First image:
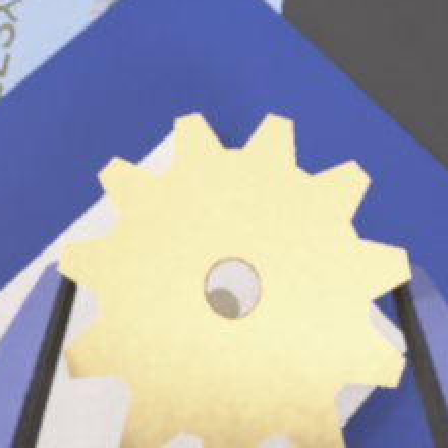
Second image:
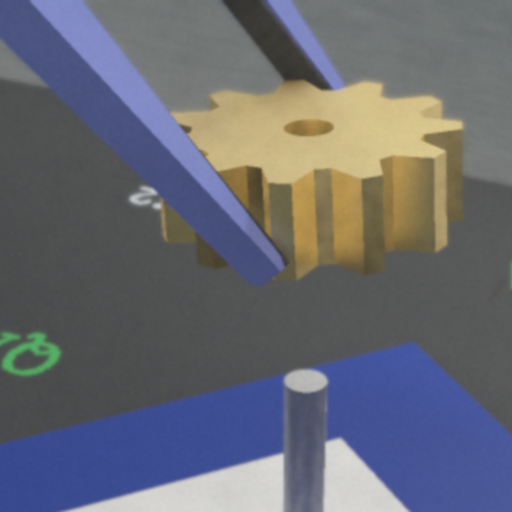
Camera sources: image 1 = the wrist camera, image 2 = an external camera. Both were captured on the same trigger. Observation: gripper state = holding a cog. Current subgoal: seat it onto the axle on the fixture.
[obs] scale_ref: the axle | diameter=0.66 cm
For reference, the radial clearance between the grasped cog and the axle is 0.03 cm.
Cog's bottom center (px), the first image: [232, 288]
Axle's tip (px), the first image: [220, 309]
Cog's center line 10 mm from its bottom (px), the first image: [232, 287]
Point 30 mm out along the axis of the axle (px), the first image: [231, 292]
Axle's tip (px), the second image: [305, 380]
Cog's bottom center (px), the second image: [313, 219]
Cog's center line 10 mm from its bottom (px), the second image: [310, 154]
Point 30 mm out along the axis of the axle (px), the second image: [309, 205]
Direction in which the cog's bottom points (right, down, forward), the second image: [0.01, 0.88, 0.48]
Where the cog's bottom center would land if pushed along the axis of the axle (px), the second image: [309, 382]
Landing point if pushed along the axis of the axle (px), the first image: [222, 304]
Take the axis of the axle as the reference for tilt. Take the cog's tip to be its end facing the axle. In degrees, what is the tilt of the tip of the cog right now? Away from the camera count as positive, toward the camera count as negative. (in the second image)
-5°
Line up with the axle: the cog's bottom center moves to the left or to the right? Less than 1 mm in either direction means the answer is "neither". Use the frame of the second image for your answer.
neither
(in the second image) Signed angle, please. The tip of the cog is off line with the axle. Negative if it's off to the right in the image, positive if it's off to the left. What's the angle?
-3°
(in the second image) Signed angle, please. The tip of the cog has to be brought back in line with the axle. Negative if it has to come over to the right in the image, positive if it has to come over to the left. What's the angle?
3°
